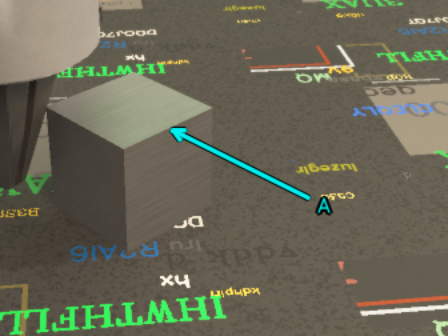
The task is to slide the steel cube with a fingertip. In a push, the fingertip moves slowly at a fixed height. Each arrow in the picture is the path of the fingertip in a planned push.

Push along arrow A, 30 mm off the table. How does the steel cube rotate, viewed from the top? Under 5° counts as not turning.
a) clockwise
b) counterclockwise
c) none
b
